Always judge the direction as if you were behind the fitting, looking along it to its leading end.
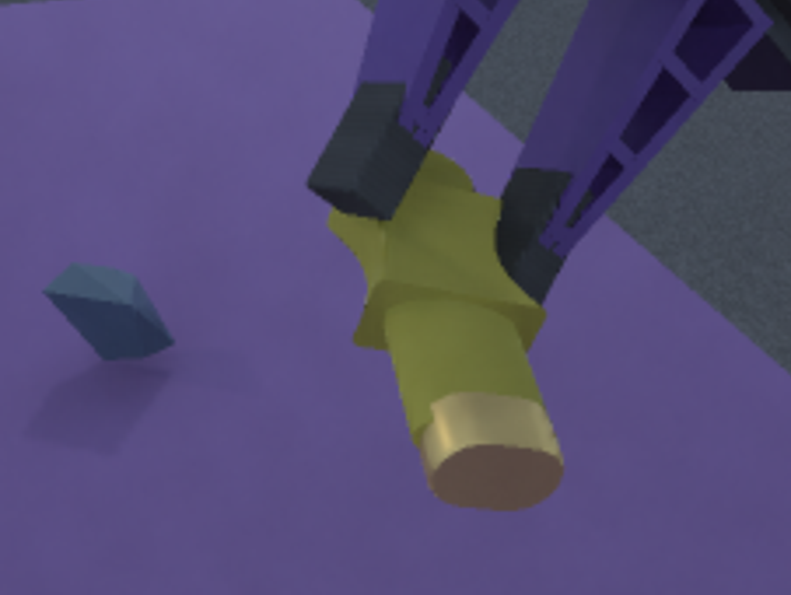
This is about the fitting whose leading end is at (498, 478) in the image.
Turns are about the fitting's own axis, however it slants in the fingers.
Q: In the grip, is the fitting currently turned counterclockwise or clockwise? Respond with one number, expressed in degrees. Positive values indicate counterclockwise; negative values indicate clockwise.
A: -25.7
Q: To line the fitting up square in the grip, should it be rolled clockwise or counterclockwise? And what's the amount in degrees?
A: 25.7 degrees counterclockwise
